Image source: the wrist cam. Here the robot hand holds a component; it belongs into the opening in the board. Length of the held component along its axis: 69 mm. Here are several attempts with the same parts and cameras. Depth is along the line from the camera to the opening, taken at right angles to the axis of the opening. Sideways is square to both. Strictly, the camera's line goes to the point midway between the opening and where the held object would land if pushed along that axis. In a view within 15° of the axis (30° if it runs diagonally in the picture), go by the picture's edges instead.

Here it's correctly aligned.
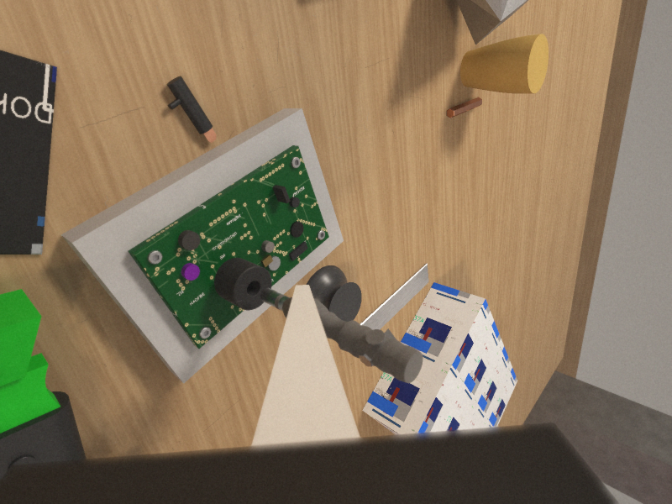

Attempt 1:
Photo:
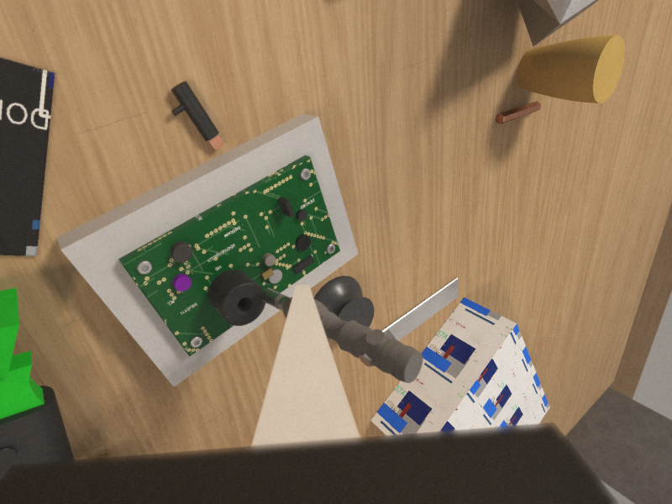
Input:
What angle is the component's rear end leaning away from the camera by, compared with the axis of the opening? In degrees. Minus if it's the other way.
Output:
2

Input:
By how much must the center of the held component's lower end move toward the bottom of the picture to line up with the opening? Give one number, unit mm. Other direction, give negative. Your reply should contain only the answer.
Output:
8.5

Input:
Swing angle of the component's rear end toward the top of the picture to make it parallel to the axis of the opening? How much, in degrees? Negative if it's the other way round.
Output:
-10
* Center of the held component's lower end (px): [266, 294]
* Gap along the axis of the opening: 4.0 mm

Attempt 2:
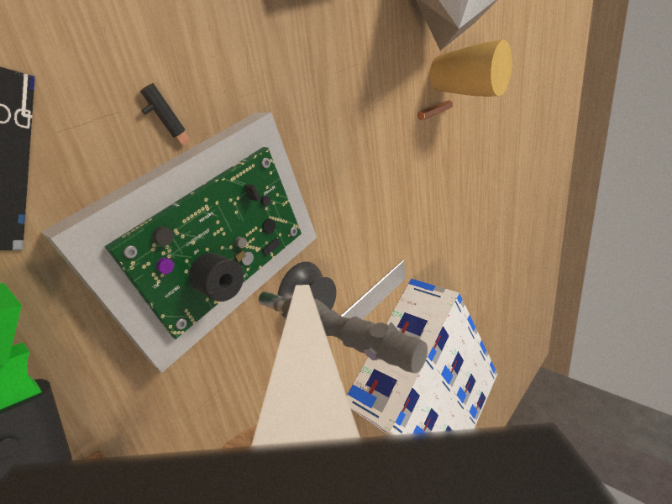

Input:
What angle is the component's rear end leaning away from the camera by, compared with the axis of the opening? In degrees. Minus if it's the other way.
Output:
1

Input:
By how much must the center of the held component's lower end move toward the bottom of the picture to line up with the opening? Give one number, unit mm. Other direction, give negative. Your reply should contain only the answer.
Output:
0.2

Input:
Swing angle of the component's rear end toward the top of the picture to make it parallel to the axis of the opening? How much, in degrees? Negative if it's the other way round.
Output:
-3
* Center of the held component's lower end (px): [263, 298]
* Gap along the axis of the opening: 26.4 mm

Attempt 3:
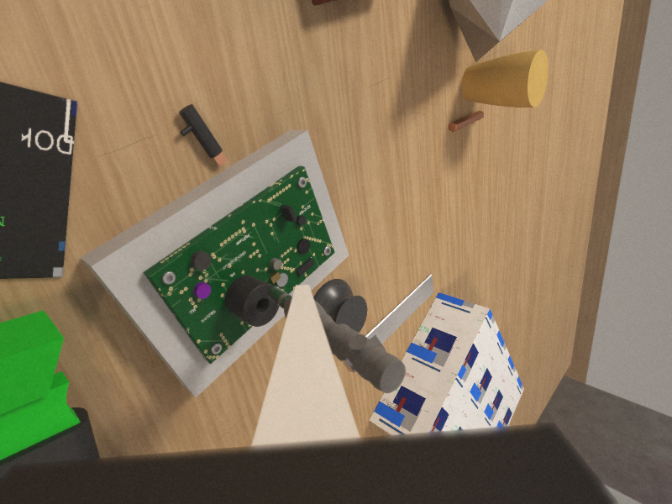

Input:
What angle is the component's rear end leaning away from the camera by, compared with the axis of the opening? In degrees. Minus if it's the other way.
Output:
-7

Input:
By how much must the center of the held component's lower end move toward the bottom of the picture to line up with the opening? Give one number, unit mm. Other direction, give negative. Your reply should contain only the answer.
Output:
6.7

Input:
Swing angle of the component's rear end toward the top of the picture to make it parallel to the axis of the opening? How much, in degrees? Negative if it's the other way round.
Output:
6
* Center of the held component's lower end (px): [273, 292]
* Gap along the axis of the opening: 8.8 mm

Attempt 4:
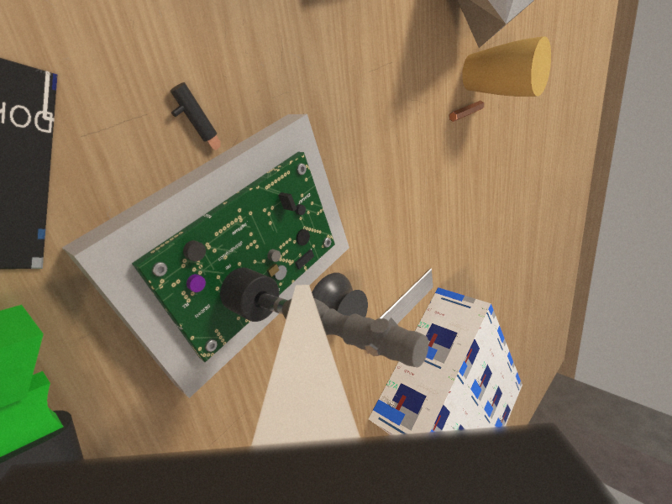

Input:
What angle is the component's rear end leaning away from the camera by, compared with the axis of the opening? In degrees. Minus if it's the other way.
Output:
0

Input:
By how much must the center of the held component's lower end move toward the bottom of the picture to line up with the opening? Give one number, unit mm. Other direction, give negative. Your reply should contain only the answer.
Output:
0.1

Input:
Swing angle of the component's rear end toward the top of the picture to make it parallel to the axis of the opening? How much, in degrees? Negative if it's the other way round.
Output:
-5
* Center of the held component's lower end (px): [263, 300]
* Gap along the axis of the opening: 1.6 mm

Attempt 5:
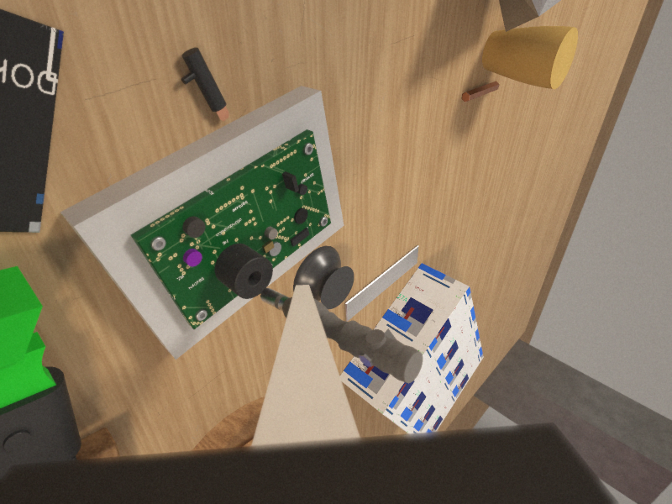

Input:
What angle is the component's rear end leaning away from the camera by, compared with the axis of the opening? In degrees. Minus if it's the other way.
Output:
-8

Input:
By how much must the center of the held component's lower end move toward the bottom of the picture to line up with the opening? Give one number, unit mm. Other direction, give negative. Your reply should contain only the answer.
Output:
-2.5

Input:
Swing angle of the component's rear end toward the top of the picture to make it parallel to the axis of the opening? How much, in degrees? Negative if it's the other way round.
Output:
-7
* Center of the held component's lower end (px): [266, 294]
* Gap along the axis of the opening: 8.5 mm

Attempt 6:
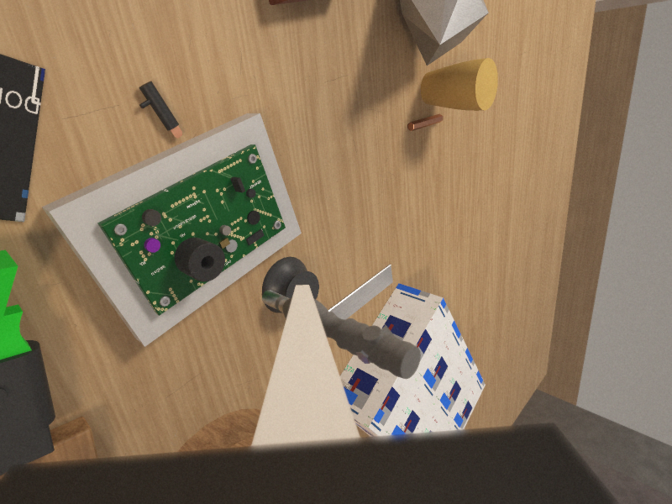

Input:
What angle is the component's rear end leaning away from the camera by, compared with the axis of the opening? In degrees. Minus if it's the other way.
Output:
-2

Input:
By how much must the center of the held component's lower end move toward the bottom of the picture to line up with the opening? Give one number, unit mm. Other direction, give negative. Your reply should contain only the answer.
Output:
-2.2

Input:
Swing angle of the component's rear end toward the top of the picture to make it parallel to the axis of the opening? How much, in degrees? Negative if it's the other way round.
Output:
-1
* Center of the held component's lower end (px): [267, 296]
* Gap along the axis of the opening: 47.2 mm

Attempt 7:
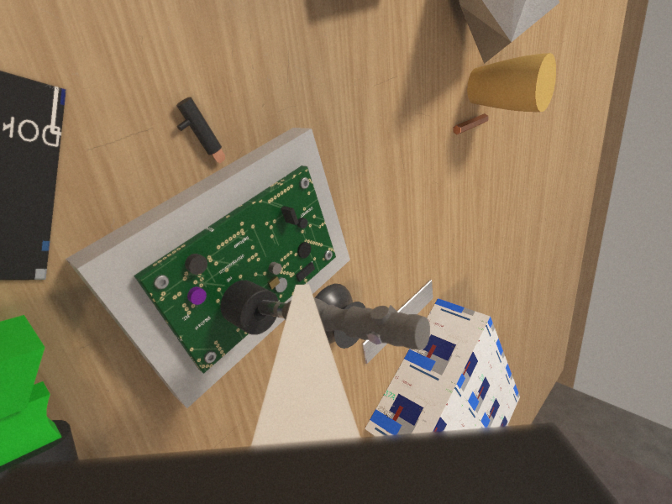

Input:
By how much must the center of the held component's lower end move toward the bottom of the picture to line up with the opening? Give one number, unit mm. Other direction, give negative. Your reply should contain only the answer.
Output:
2.4

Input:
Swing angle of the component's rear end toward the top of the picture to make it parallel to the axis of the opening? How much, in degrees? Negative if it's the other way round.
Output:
-12
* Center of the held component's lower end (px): [263, 307]
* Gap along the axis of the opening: 1.6 mm
